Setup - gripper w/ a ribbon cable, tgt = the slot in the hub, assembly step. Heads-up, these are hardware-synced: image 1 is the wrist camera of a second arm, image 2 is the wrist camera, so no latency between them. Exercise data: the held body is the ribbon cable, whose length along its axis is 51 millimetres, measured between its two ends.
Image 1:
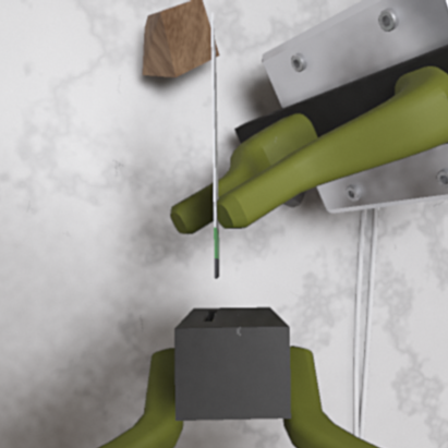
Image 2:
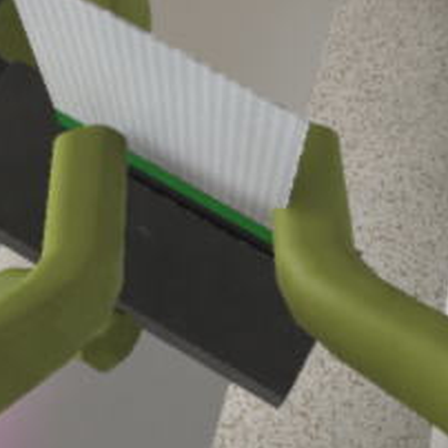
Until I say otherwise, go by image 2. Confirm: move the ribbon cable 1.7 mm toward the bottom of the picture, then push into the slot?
Not yet. That move goes the wrong way. Shift the ribbon cable 1.7 mm toward the top of the picture. Then guide it straight in.

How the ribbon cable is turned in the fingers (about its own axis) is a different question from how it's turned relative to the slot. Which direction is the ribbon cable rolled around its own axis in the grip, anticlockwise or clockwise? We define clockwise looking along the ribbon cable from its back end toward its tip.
clockwise
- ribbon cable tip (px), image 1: (217, 277)
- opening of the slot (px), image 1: (210, 315)
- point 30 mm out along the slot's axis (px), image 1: (208, 176)
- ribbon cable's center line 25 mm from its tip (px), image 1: (215, 162)
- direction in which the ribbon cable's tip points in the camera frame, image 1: [0.01, 1.00, 0.01]
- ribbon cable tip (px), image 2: (167, 190)
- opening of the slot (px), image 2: (171, 192)
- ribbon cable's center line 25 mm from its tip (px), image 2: (160, 129)
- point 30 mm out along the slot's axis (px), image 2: (164, 123)
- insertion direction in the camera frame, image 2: [0.01, 0.38, 0.93]
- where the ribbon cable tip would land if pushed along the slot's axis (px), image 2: (169, 205)
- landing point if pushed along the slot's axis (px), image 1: (218, 314)

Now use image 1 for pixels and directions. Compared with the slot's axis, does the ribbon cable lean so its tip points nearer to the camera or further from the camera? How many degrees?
0°
